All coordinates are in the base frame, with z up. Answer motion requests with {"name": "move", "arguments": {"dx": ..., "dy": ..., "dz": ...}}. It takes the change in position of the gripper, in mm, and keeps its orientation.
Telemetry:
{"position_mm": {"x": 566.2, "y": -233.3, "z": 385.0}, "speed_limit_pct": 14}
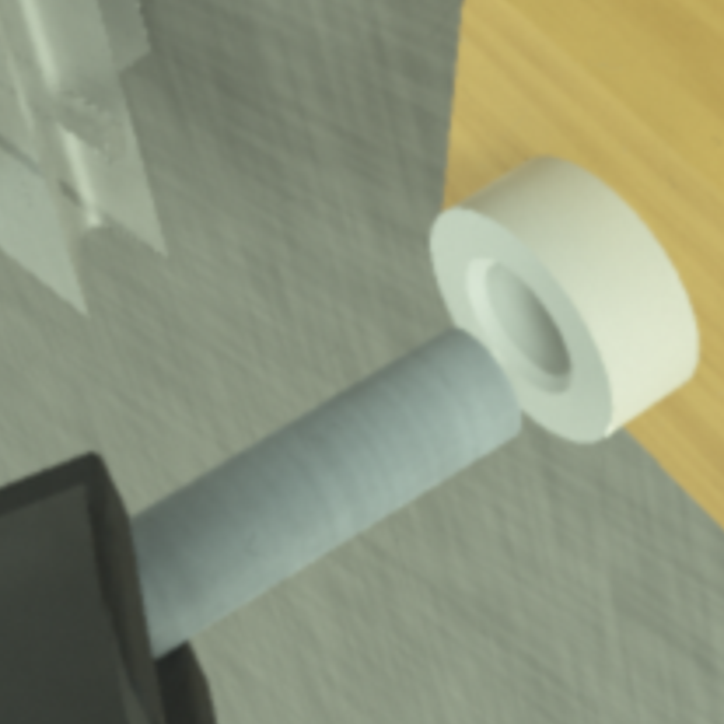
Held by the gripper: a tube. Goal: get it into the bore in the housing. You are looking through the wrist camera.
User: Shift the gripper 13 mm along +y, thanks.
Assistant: {"name": "move", "arguments": {"dx": 0.0, "dy": 13.0, "dz": 0.0}}
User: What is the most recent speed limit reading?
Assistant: 14%
